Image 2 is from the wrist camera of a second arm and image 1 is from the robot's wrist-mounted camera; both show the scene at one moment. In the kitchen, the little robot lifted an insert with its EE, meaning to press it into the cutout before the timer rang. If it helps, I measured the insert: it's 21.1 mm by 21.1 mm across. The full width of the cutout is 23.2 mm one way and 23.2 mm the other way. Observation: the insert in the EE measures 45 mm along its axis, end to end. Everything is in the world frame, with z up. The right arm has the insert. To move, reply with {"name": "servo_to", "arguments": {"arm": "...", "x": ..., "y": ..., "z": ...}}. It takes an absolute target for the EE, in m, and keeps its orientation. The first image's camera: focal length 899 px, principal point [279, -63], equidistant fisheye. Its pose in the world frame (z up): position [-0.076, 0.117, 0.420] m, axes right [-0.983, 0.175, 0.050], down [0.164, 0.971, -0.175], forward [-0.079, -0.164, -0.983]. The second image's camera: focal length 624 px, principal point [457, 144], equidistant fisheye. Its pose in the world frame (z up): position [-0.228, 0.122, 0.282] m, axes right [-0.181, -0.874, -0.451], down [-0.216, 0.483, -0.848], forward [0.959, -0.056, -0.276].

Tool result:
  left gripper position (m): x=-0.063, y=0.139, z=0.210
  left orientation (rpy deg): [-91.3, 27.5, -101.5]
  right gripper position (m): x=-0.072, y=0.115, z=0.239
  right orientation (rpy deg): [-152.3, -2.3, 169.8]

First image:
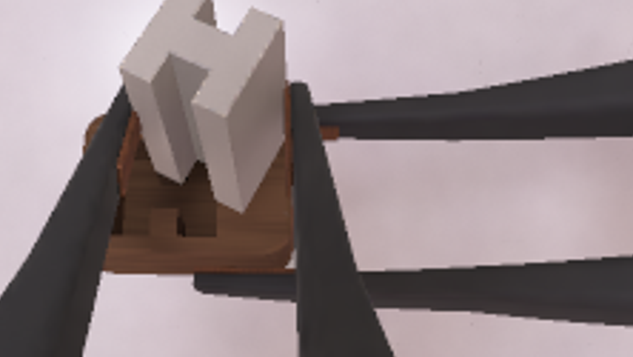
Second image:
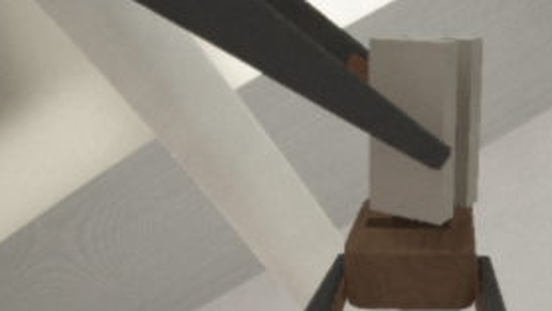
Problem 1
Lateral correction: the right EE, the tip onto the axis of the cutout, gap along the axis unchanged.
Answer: {"name": "servo_to", "arguments": {"arm": "right", "x": -0.058, "y": 0.117, "z": 0.240}}
